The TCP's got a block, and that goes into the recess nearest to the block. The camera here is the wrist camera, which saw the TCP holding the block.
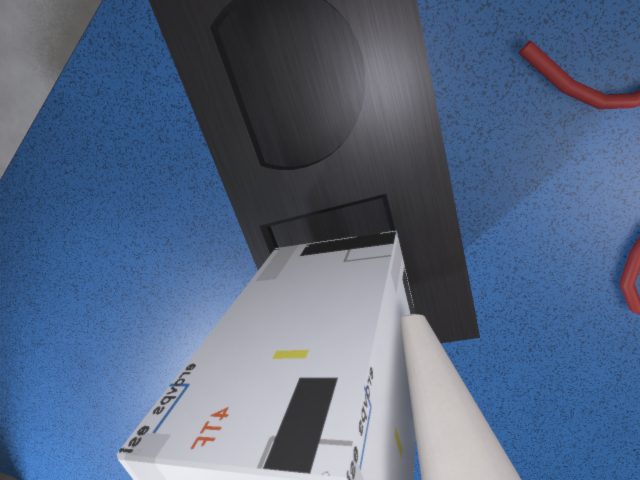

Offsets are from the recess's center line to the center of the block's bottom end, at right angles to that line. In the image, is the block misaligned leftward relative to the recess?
No
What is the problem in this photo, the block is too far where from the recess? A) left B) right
B
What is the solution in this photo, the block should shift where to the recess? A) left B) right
A
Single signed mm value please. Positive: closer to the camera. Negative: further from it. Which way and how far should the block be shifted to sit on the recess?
2.5
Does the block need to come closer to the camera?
Yes.
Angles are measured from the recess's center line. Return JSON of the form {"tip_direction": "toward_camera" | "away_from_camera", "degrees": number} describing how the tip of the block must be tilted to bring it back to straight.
{"tip_direction": "away_from_camera", "degrees": 6}
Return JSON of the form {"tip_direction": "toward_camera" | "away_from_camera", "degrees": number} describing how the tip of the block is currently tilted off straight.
{"tip_direction": "toward_camera", "degrees": 6}
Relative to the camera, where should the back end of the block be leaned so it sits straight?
Toward the camera
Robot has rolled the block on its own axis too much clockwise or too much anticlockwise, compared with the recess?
clockwise
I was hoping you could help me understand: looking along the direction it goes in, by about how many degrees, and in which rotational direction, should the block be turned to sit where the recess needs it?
2° counterclockwise
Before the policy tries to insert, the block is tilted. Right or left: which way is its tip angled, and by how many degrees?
Right, 6 degrees
